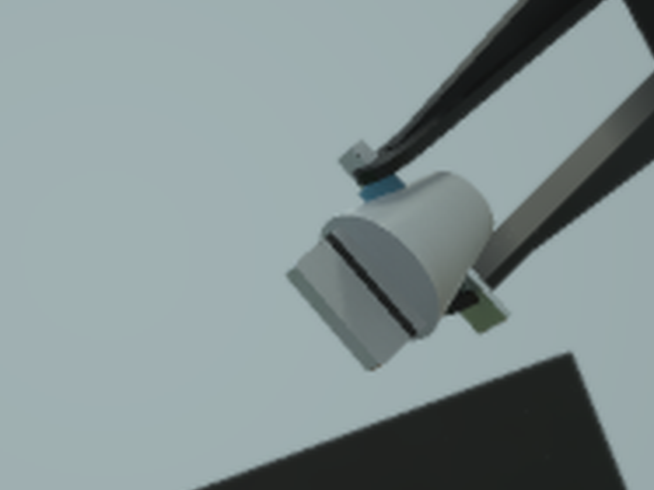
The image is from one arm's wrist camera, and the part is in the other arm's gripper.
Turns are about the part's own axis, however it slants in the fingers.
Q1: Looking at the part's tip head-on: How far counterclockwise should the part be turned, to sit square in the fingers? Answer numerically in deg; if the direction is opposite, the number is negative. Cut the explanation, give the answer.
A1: -16.1
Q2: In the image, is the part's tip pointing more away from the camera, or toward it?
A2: Toward
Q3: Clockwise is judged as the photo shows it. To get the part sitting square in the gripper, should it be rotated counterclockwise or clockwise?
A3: Clockwise
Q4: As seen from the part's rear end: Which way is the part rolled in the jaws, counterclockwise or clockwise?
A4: Clockwise
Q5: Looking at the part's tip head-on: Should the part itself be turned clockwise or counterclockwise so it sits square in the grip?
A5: Clockwise
